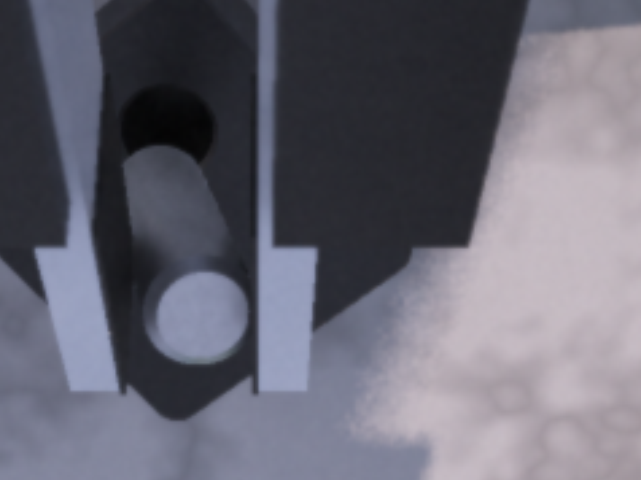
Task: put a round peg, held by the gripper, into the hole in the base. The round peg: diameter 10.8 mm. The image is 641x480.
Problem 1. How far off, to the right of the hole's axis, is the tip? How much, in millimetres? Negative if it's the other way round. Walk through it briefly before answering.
Tip at (158, 187), hole at (166, 133)
Gap along the axis ≈ 17.1 mm
Pushed straight in, it lands at (166, 135)
Its miss has a component of 0.2 px to the right
Scale that way ≈ 7.71 px/mm
Offset = 0.2 / 7.71 = 0.0 mm
Final answer: 0.0

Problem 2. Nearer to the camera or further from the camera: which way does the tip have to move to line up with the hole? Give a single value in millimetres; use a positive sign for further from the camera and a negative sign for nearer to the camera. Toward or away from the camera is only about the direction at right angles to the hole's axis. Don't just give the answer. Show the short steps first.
Tip at (158, 187), hole at (166, 133)
Gap along the axis ≈ 17.1 mm
Pushed straight in, it lands at (166, 135)
Its miss has a component of 1.4 px further from the camera
Scale that way ≈ 7.27 px/mm
Offset = 1.4 / 7.27 = 0.2 mm
Final answer: -0.2

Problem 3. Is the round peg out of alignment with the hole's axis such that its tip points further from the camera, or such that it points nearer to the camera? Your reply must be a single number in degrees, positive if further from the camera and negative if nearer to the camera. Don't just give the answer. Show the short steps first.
Tip at (158, 187)
30 mm back along its center line: (188, 272)
If it were straight, that would be at (140, 307)
The difference has a component of 38.6 px nearer to the camera
At about 8.92 px/mm, that's 38.6 / 8.92 = 4.3 mm
Its tail end leans asin(4.3 / 30) = 8° that way, so its tip points further from the camera
Final answer: 8

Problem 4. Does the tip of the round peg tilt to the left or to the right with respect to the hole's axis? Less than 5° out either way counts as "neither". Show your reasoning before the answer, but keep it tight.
Tip at (158, 187)
30 mm back along its center line: (188, 272)
If it were straight, that would be at (140, 307)
The difference has a component of 41.6 px to the right
At about 10.09 px/mm, that's 41.6 / 10.09 = 4.1 mm
Its tail end leans asin(4.1 / 30) = 8° that way, so its tip points to the left
Final answer: Left

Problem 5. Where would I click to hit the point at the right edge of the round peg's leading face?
(193, 191)

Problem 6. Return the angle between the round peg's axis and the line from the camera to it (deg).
17

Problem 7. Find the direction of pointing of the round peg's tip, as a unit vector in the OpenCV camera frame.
[-0.16, -0.41, 0.90]

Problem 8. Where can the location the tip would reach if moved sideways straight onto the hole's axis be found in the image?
(158, 185)
